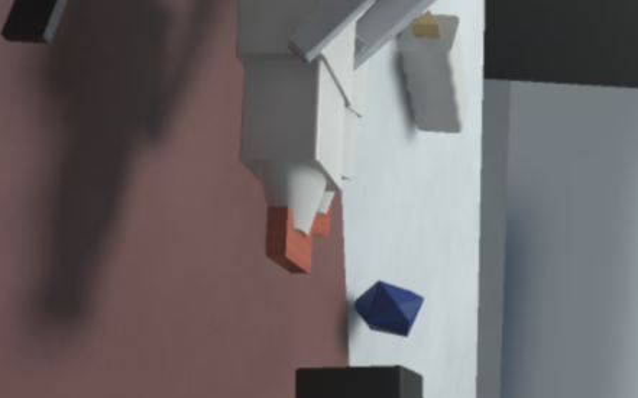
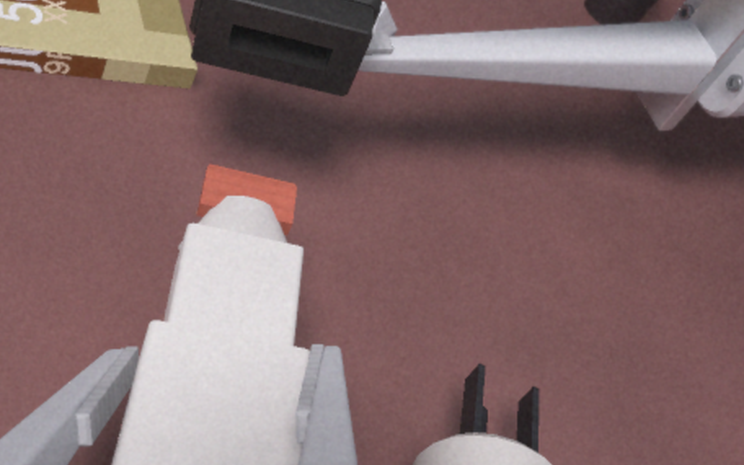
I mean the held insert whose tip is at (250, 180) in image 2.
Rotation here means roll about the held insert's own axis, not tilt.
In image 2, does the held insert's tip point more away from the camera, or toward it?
Away
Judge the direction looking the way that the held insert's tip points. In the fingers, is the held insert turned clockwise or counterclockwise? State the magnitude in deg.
20 degrees clockwise
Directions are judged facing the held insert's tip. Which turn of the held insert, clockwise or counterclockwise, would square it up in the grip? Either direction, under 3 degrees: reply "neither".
Clockwise
